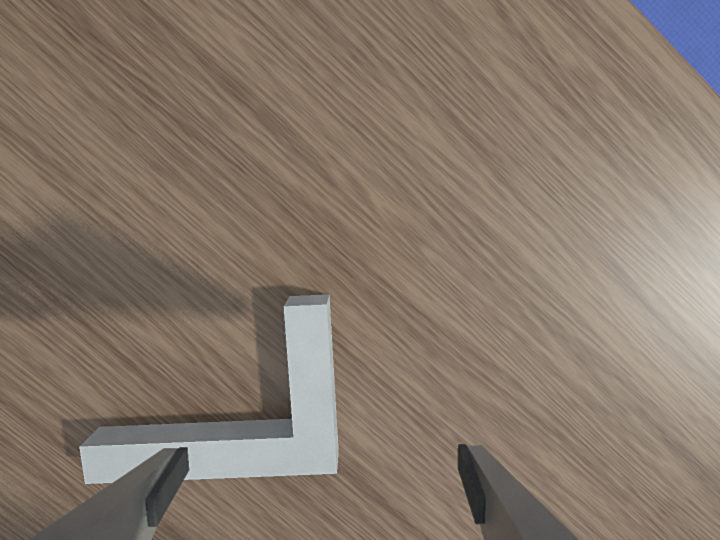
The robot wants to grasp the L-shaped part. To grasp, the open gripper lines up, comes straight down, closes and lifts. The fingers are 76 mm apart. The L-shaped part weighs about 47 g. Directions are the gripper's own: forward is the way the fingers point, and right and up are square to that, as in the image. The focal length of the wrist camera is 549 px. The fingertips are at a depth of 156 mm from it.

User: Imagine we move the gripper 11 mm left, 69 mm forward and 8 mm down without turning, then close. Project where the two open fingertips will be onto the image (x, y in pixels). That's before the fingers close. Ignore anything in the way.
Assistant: (215, 390) and (400, 388)

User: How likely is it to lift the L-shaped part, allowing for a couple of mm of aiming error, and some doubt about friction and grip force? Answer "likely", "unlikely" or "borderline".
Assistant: unlikely
